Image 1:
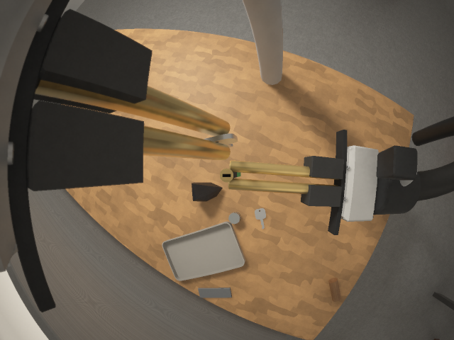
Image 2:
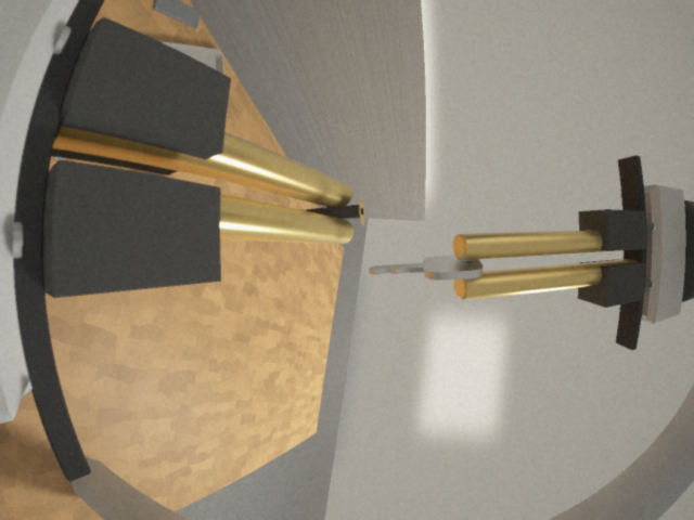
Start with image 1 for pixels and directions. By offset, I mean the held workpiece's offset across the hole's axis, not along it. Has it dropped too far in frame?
No

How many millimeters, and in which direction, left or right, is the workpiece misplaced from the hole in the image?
4.2 mm, right
